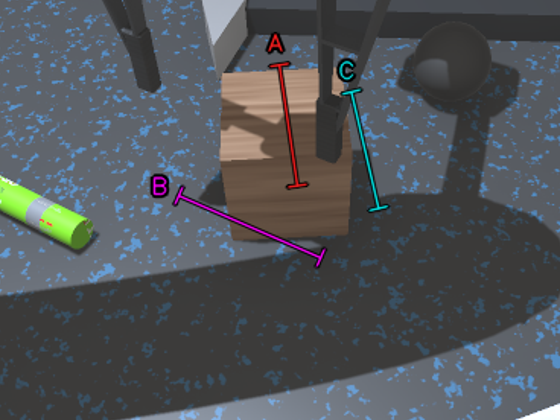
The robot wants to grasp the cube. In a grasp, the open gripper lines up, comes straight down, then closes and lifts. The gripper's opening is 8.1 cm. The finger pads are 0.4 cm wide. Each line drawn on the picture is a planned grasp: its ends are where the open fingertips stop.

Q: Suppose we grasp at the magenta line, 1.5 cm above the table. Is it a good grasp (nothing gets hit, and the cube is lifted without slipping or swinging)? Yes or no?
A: No
